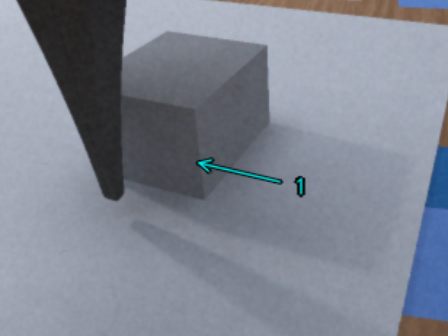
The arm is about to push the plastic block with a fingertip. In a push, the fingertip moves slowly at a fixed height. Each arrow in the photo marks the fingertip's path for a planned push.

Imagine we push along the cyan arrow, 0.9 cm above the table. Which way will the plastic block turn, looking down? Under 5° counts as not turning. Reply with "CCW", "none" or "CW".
CW
